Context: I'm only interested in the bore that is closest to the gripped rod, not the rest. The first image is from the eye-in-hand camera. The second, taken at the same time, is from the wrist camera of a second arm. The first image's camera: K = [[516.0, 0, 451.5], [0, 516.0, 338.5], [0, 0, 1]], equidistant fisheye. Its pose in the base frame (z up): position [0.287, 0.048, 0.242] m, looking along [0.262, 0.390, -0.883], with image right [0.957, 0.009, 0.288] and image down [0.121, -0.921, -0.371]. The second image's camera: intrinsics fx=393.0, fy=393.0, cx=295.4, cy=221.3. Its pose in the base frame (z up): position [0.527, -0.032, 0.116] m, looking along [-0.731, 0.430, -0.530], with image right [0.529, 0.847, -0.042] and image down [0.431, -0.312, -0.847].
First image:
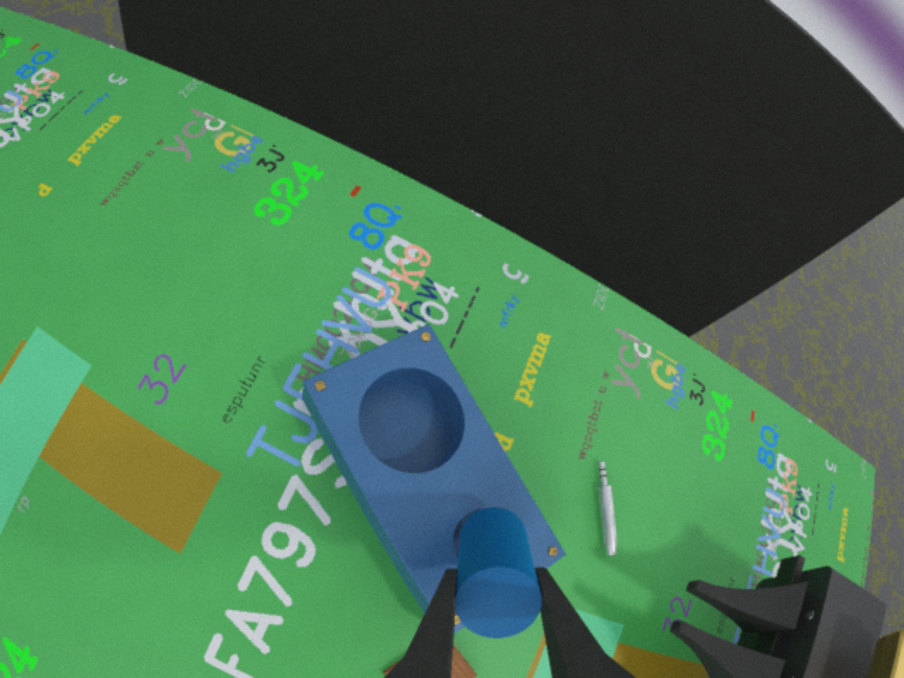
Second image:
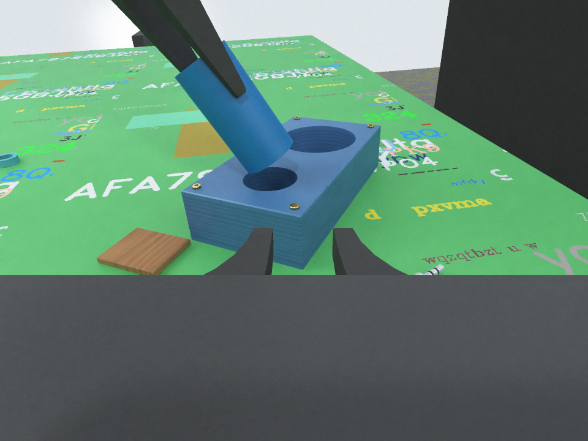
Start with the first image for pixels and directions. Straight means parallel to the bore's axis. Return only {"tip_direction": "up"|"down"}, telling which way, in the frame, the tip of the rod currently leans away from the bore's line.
{"tip_direction": "up"}
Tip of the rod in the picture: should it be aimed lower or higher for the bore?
lower
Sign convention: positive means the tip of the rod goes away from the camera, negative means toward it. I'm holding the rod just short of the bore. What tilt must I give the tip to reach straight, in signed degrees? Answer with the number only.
-20.1
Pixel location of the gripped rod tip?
[493, 537]
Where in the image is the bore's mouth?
[484, 540]
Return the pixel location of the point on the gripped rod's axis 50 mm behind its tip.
[498, 598]
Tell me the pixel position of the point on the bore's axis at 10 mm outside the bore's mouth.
[492, 540]
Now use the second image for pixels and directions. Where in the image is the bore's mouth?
[270, 178]
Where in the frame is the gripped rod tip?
[270, 156]
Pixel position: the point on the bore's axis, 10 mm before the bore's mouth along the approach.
[268, 160]
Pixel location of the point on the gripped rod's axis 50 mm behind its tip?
[204, 66]
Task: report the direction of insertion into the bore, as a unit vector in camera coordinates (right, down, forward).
[0.04, 0.85, 0.53]
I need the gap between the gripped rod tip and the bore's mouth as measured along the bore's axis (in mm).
12 mm
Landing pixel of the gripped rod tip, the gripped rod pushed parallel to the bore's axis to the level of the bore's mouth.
[271, 177]
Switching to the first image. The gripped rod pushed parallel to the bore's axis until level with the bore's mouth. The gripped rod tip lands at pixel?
[483, 538]
